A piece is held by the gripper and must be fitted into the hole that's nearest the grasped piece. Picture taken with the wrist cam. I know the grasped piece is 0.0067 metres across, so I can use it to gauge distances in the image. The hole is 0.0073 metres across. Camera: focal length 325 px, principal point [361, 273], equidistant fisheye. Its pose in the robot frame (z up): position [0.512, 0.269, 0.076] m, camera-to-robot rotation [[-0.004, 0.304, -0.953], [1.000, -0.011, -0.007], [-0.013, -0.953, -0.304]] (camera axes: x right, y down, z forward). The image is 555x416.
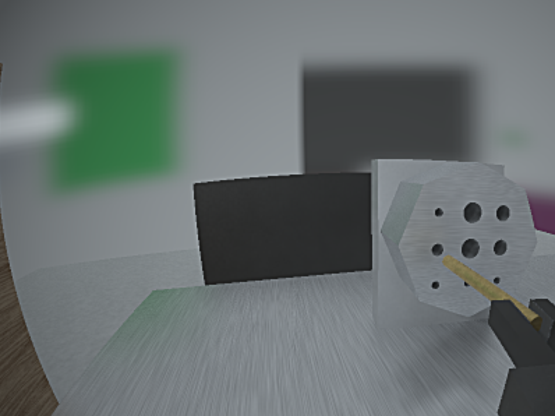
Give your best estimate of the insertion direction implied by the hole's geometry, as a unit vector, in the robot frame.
[-0.99, -0.15, 0.00]
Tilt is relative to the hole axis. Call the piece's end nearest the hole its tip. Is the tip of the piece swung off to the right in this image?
No.
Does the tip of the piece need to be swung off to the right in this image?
Yes.
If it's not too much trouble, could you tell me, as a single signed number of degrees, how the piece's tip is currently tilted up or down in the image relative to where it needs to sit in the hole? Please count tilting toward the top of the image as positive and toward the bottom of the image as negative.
+1.9°
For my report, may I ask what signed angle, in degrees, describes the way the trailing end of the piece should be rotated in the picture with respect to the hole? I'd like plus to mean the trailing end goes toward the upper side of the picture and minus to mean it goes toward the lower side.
+1.9°
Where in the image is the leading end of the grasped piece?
[447, 260]
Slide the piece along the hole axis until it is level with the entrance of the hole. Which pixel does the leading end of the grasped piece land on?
[439, 255]
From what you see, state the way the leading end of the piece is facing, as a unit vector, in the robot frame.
[-0.98, -0.19, 0.03]
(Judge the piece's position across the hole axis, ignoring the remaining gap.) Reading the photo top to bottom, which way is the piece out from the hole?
Toward the bottom
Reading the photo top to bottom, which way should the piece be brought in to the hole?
Toward the top
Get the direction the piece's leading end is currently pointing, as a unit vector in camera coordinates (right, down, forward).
[-0.19, -0.33, 0.93]
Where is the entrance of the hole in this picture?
[437, 249]
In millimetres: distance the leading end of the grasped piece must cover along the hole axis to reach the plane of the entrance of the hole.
12.9 mm
